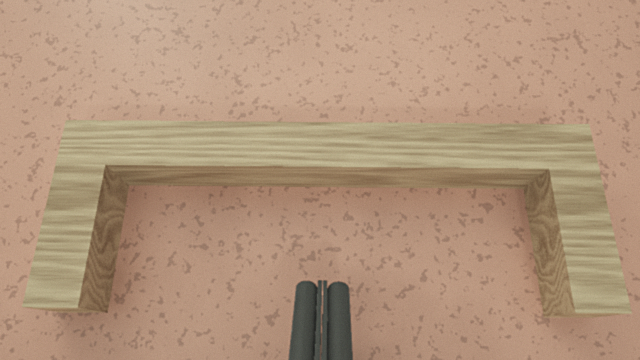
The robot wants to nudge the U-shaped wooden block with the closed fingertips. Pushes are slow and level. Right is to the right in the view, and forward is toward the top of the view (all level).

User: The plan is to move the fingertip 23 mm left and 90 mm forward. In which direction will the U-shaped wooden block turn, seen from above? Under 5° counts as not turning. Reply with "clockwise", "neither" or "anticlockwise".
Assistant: clockwise
